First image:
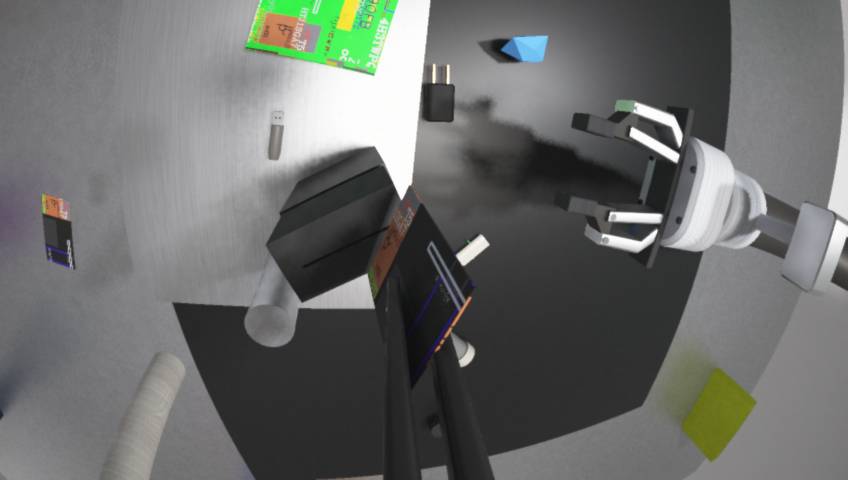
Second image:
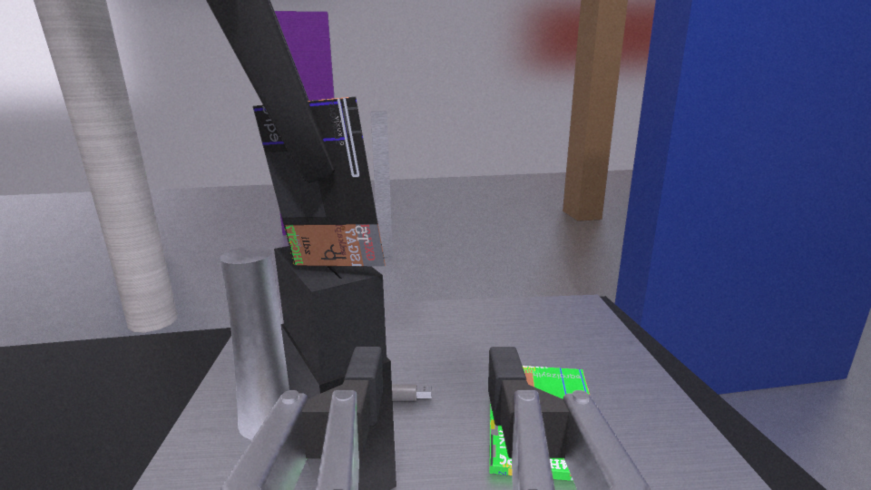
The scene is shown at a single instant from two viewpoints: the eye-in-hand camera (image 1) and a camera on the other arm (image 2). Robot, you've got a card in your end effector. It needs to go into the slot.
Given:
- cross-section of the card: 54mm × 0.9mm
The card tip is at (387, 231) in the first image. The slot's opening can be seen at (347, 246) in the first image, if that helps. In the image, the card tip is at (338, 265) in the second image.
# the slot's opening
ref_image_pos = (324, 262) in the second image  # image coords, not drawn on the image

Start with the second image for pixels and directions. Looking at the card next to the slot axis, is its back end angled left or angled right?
left
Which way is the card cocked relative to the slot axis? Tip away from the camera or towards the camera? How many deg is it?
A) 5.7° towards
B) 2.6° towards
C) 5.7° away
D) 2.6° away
D
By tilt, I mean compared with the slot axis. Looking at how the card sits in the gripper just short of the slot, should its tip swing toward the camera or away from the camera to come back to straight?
Its tip should swing 2.6° toward the camera.
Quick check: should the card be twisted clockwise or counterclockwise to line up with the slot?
clockwise
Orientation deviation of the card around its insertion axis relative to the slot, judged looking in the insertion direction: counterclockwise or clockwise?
counterclockwise
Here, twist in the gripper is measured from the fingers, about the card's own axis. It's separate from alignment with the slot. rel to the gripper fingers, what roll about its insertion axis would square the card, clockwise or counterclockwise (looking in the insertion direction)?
counterclockwise
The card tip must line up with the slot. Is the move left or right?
left
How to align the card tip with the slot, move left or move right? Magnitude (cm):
left, 0.75 cm
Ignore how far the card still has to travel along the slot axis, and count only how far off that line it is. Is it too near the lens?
Yes
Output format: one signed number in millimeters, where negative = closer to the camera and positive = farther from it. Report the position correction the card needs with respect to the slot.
21.6
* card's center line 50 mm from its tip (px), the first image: (408, 289)
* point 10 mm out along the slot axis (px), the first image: (347, 254)
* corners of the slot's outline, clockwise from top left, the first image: (304, 265), (392, 224), (393, 226), (305, 267)
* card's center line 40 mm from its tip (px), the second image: (323, 195)
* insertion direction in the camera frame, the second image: [0.01, 0.94, 0.34]
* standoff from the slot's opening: 0.56 cm
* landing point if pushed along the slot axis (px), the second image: (339, 275)
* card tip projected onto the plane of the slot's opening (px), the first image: (386, 227)
